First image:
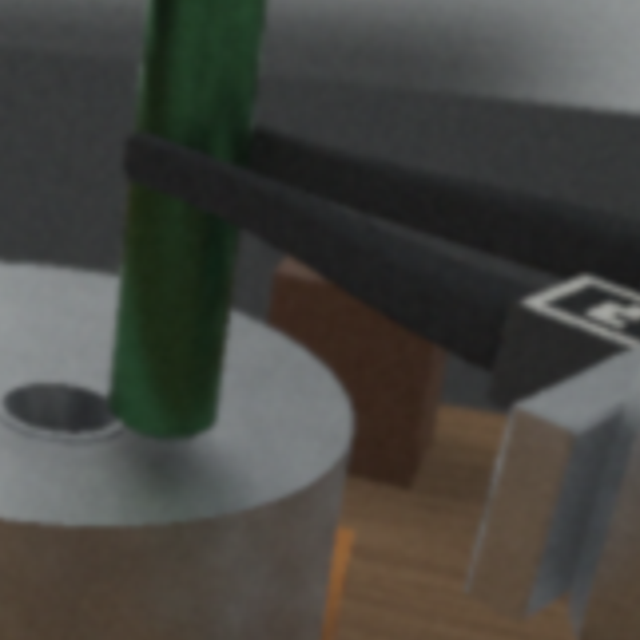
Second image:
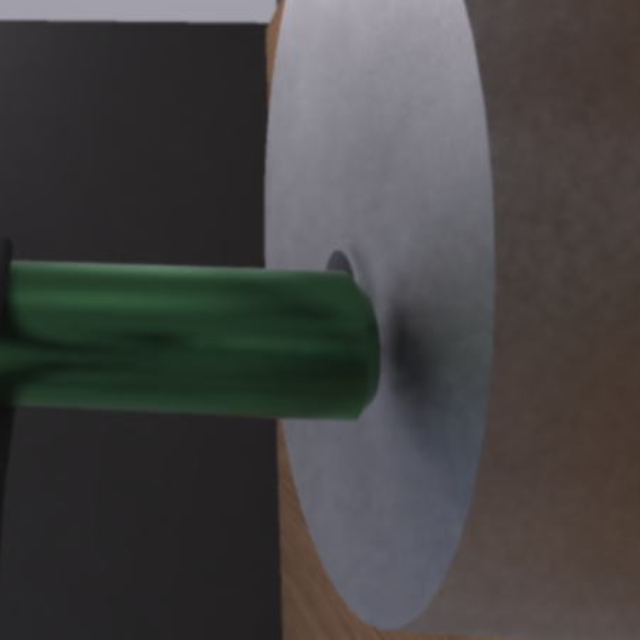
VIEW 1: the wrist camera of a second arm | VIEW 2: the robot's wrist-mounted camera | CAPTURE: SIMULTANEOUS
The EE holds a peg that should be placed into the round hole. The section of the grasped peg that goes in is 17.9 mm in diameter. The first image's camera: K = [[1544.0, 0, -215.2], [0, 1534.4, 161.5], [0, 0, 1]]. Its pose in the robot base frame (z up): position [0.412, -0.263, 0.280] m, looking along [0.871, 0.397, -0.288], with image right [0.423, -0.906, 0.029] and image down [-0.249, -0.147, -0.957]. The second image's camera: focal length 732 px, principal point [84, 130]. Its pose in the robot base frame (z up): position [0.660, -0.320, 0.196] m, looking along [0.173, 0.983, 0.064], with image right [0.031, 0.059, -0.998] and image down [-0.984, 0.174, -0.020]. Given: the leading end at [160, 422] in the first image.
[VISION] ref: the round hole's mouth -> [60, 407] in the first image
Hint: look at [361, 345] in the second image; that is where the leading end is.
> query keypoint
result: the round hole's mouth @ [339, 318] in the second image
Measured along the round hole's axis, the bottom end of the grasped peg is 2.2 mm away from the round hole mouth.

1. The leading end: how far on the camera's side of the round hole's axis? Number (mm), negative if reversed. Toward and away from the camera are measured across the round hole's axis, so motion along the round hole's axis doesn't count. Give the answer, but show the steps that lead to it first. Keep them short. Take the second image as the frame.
The second image: leading end at [361, 345], round hole at [339, 318]
The first image: leading end at [160, 422], round hole at [60, 407]
Let g be the gap along the axis, d the offset away from the second image's camera, and s the offset downward in the second image
s ≈ 3.4 mm
In the second image it looks -2.5 mm out along the axis: 0.96 g + 0.26 d = -2.5
In the first image it looks 16.4 mm across the axis (right is positive): -0.99 d - 0.15 s = 16.4
Solving: g = 2.0 mm, d = -17.1 mm
So: 17.1
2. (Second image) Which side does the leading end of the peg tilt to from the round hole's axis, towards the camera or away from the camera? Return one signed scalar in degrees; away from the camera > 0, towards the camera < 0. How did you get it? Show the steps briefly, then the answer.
If it were straight, the peg would be seen about 73° from end-on
It's seen about 73° from end-on
Its rear end leans 73 - 73 = 0°
So: 0
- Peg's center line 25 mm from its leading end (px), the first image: [176, 281]
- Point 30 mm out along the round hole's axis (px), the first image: [75, 243]
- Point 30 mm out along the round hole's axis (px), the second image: [135, 311]
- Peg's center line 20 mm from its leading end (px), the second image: [199, 338]
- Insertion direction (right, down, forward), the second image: [1.00, 0.02, -0.06]
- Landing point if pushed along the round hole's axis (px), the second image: [379, 345]
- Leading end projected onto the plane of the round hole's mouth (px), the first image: [159, 433]
